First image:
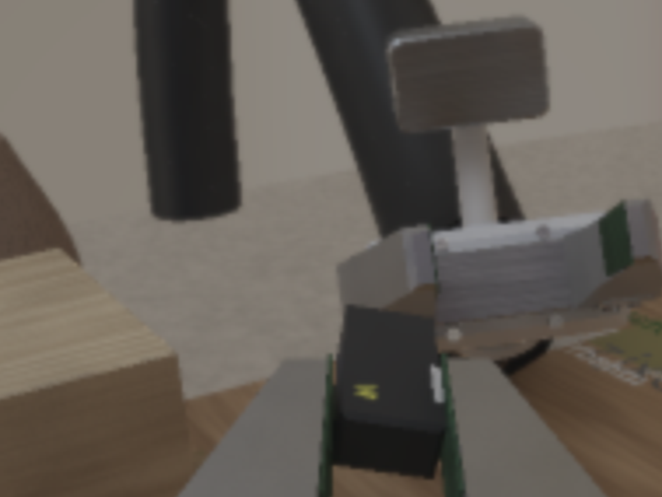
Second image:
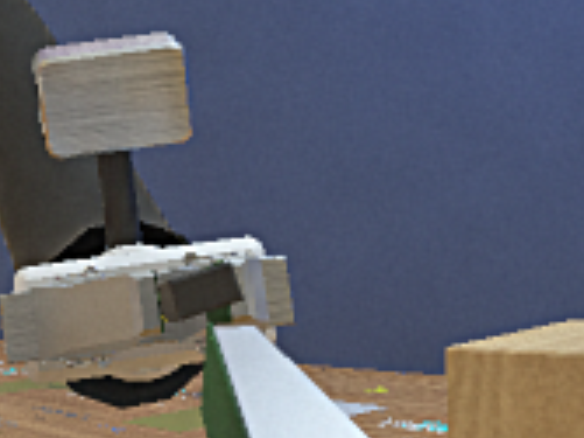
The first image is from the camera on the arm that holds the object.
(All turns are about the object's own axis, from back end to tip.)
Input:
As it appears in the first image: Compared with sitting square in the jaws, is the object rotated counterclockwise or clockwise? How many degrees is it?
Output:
10 degrees clockwise

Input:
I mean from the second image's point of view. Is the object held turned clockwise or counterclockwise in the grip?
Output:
counterclockwise

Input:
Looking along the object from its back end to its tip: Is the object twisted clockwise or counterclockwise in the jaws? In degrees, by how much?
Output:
10 degrees clockwise

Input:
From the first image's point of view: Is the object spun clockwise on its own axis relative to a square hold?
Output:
yes
